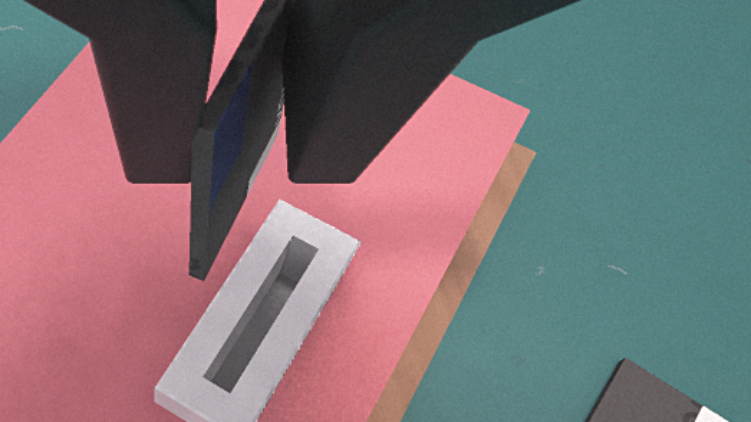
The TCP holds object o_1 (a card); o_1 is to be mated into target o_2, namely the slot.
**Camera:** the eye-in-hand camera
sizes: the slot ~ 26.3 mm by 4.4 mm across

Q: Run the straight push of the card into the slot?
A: Not yet. Swing the card's upper end 2° away from the camera, pivoting on its lower end. Twist it 6° clockwise, as seen from its upper end. Move the card 7 mm right and 8 mm toward the camera. Then guide it straight in.
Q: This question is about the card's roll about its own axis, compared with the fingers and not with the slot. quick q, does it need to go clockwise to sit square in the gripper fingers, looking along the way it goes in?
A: no
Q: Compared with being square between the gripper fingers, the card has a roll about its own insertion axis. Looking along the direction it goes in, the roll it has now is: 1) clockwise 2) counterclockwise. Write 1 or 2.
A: 1
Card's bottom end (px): x=234, y=203
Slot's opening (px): x=263, y=310
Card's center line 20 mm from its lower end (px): x=247, y=111
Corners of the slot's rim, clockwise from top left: x=292, y=235, x=319, y=249, x=230, y=393, x=202, y=377
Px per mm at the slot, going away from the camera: 6.4
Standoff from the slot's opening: 13 mm
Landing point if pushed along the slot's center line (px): x=225, y=250
